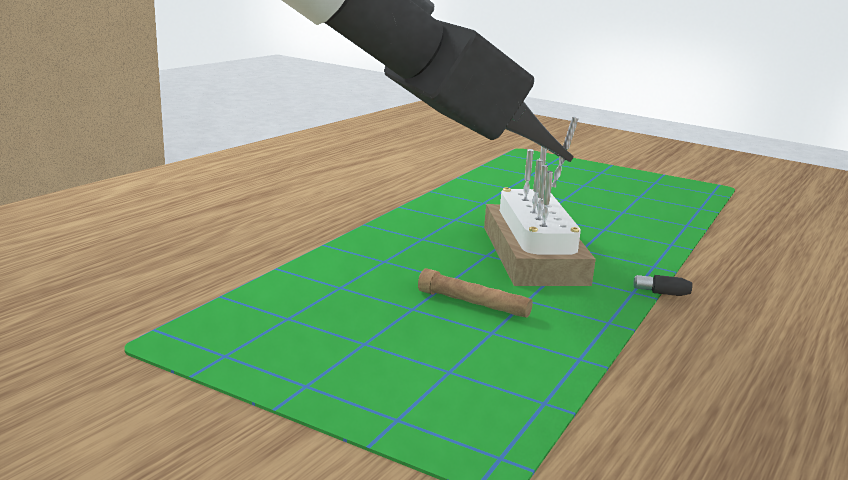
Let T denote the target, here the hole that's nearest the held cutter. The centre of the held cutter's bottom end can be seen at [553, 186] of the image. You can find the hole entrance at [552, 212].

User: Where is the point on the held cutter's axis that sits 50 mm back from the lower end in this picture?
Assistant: [573, 123]
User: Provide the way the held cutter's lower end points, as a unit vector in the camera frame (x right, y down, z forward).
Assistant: [-0.25, 0.91, 0.34]
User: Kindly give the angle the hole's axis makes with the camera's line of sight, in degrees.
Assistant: 72°
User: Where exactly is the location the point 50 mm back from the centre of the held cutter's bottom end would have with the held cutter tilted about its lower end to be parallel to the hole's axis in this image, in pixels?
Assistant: [560, 122]
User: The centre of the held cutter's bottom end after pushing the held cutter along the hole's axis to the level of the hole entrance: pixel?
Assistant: [550, 212]
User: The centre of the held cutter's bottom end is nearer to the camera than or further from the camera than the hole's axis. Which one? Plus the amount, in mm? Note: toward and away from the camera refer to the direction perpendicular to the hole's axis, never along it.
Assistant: Unclear from this view: somewhere between 9.0 mm nearer and 1.0 mm further. A closer look or another angle would help.
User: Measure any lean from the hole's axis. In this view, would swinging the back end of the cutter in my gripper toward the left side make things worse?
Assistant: No
